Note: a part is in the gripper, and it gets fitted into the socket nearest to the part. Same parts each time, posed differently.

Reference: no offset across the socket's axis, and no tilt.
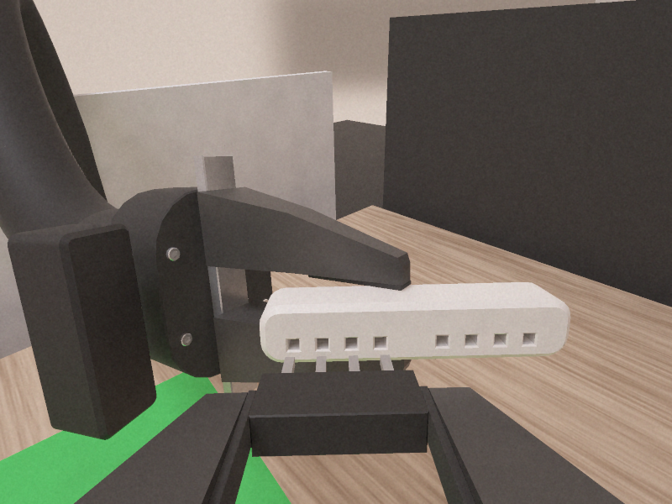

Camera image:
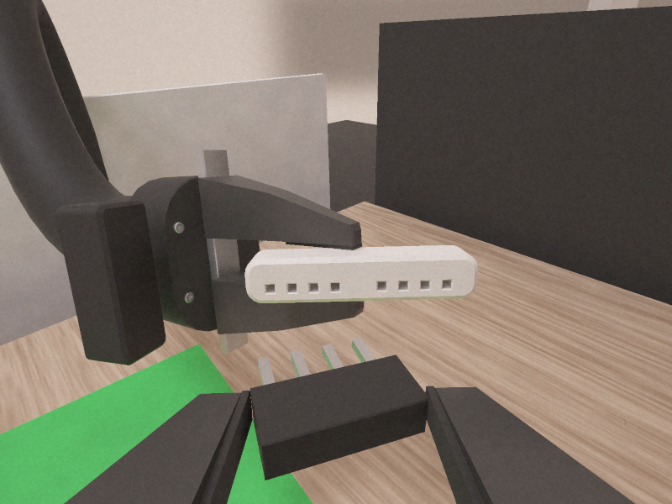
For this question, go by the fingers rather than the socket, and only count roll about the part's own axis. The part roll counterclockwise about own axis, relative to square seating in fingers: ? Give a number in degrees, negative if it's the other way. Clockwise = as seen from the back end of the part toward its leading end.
-2

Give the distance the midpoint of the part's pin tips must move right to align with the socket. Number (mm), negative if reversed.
-5.6

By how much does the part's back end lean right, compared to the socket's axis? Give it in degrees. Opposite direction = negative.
20

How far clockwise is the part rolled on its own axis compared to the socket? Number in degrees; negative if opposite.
0

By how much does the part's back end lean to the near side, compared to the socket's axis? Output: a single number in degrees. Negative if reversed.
-6
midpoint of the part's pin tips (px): (311, 351)
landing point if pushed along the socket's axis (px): (318, 288)

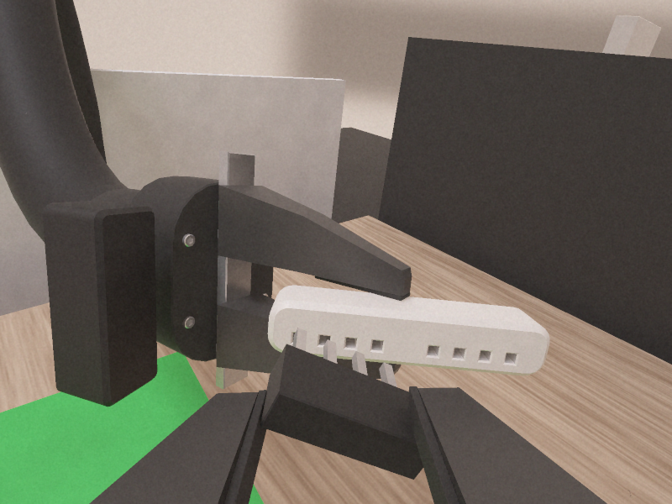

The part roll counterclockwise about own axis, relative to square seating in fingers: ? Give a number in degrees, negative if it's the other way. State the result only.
-28

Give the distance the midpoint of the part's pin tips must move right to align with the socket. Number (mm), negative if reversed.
-1.5

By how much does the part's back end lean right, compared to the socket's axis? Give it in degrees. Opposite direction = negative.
1

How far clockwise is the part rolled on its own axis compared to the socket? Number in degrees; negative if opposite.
20

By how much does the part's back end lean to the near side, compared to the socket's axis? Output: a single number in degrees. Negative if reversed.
-9
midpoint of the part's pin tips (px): (343, 350)
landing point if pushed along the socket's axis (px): (342, 322)
